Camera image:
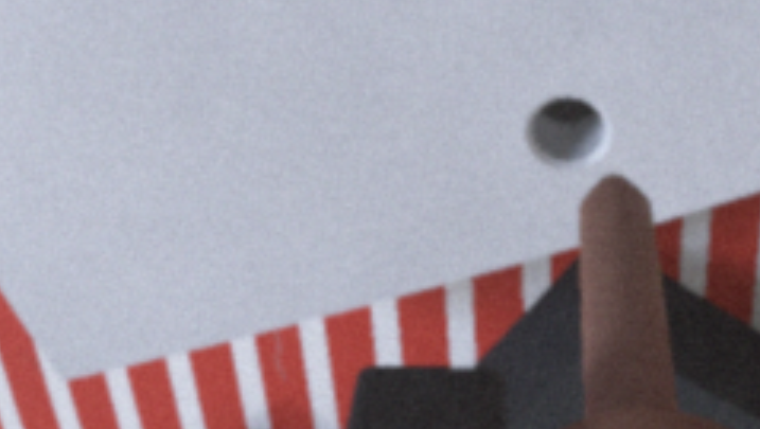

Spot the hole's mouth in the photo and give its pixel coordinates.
[568, 133]
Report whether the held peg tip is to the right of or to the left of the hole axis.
right
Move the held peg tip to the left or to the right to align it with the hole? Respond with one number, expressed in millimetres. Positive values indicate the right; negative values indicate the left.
-3.5
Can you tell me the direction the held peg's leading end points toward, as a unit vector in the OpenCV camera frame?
[0.00, -0.40, 0.92]
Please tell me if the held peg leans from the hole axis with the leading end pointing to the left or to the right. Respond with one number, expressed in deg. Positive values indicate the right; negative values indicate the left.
-0.1
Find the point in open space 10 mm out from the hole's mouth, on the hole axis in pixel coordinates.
[569, 192]
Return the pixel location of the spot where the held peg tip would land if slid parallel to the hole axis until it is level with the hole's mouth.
[606, 107]
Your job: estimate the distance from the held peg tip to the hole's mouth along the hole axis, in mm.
13.8
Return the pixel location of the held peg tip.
[613, 189]
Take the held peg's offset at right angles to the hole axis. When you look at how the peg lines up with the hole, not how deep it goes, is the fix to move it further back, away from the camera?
Yes
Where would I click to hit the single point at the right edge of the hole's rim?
[605, 131]
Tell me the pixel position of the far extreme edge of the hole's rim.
[570, 164]
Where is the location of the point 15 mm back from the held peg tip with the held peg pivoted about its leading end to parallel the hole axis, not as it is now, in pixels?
[622, 304]
